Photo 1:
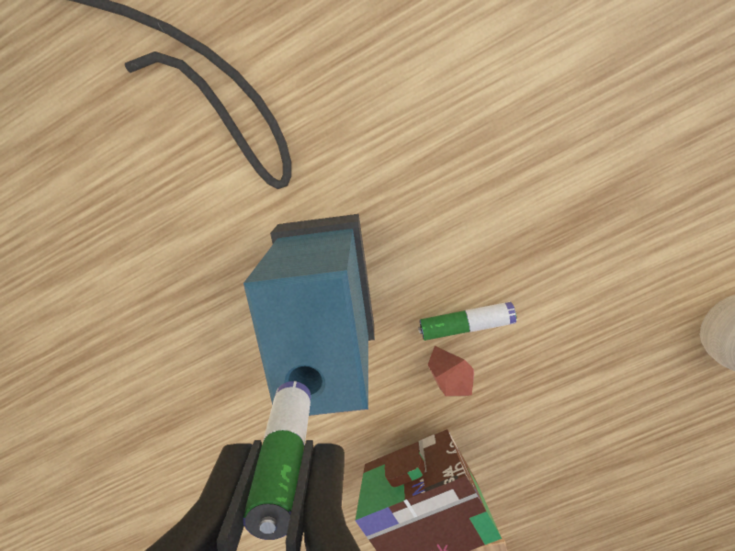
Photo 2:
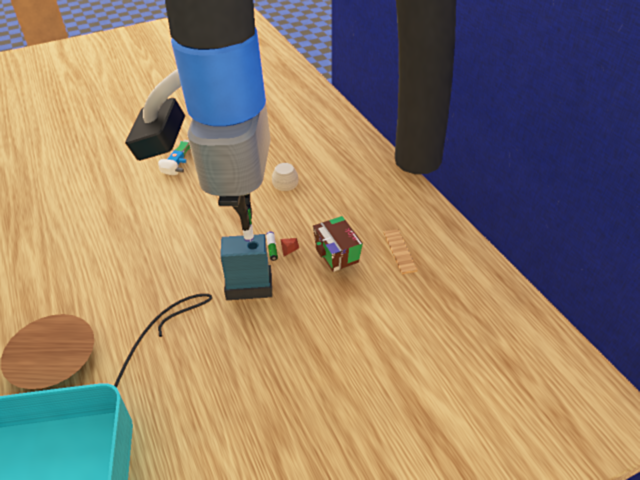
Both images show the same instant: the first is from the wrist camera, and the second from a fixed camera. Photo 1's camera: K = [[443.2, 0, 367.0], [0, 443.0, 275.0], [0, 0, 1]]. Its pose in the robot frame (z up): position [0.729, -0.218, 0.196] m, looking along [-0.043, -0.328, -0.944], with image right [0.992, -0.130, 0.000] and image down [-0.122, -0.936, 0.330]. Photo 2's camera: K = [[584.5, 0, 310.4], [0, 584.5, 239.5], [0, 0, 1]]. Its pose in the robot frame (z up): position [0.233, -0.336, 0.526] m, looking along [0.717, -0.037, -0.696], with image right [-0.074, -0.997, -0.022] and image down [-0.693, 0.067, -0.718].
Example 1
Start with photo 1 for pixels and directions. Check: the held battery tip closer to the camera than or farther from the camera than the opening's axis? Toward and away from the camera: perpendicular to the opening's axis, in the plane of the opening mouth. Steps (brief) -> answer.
Photo 1: tip at [293, 396], opening at [305, 382]
Photo 2: tip at [248, 238], opening at [252, 245]
Let g be the gap along the axis, d the offset away from photo 1's camera, and s the offset to the right in photo 1
s ≈ -2.5 mm
In photo 1 it looks 4.4 mm out along the axis: 0.56 g + 0.83 d + 0.01 s = 4.4
In photo 2 it looks 7.6 mm out along the axis: 0.72 g - 0.32 d + 0.62 s = 7.6
Solving: g = 11.6 mm, d = -2.5 mm
=> closer

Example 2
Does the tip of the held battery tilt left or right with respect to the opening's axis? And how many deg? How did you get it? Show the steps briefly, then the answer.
Tip at [293, 396]
30 mm back along its center line: [278, 471]
If it were straight, that would be at [272, 471]
The difference has a component of 5.5 px right
At about 4.32 px/mm, that's 5.5 / 4.32 = 1.3 mm
Its back end leans asin(1.3 / 30) = 2° that way, so its tip points left
=> 2° left
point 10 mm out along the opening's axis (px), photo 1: [300, 401]
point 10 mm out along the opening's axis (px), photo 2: [252, 238]
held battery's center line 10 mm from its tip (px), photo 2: [248, 231]
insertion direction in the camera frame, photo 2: [0.02, 0.72, 0.70]
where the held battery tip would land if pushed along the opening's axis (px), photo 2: [249, 246]
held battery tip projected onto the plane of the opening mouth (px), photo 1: [298, 374]

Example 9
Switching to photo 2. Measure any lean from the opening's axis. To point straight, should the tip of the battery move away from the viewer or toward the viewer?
away
